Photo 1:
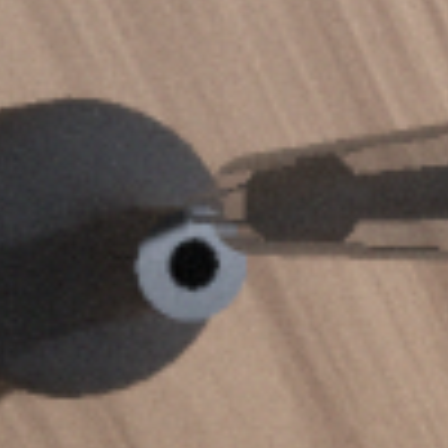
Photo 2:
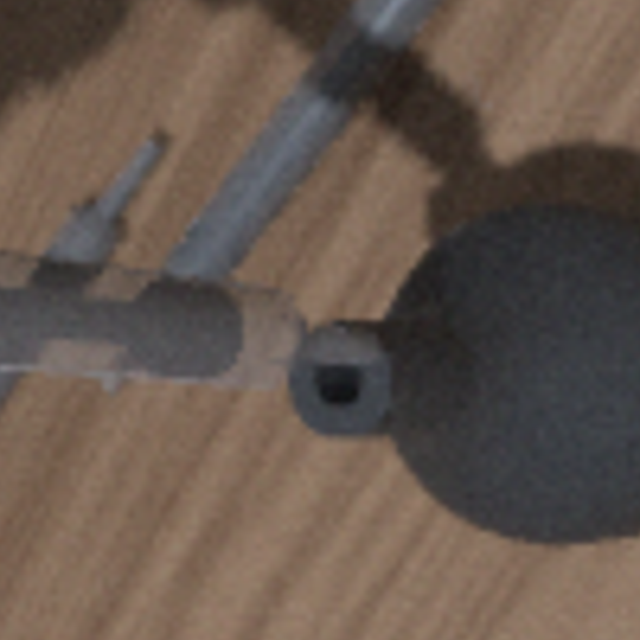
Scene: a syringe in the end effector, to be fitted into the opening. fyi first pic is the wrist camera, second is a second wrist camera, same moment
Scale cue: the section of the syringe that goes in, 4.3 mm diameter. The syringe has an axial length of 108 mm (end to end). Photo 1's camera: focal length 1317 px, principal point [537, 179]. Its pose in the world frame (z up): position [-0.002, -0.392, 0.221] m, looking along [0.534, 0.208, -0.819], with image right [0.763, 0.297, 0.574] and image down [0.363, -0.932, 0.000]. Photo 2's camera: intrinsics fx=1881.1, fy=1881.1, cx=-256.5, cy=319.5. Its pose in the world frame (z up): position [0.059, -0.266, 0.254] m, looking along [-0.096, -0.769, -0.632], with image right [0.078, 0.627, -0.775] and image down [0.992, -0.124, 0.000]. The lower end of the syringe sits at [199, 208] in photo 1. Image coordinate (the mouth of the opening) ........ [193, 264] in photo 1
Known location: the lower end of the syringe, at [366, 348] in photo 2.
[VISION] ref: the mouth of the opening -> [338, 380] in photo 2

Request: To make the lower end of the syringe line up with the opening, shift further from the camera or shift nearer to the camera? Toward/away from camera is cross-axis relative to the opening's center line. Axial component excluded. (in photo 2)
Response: further
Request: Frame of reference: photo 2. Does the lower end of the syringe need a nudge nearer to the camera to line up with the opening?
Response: no
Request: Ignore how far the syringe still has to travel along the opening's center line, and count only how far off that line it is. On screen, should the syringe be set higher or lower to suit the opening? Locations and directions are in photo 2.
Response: lower
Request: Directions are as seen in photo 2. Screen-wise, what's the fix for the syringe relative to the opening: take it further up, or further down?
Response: Take it further down on the screen.
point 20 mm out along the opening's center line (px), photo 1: [265, 274]
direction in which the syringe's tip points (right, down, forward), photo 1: [-0.53, 0.04, 0.85]
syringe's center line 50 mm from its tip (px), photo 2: [44, 314]
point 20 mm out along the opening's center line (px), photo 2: [223, 384]
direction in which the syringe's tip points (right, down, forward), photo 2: [0.77, 0.07, 0.64]
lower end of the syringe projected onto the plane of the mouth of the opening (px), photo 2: [383, 348]
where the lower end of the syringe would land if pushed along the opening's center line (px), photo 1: [189, 207]
